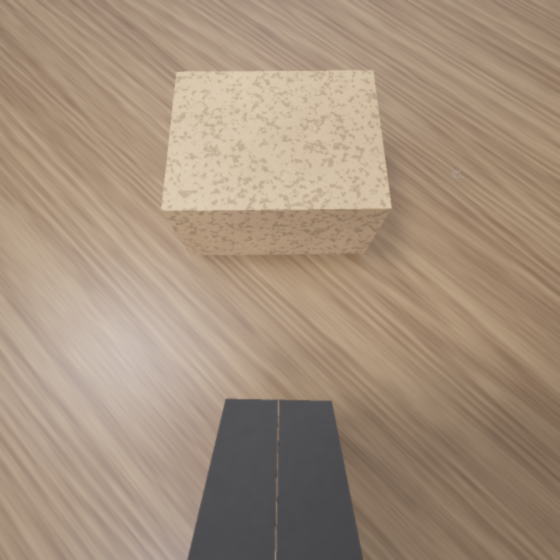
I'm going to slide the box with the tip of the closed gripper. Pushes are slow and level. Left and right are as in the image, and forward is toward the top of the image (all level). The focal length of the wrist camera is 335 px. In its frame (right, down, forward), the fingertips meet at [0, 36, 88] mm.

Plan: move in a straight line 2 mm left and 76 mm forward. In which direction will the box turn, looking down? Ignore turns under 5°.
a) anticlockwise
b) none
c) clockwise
b
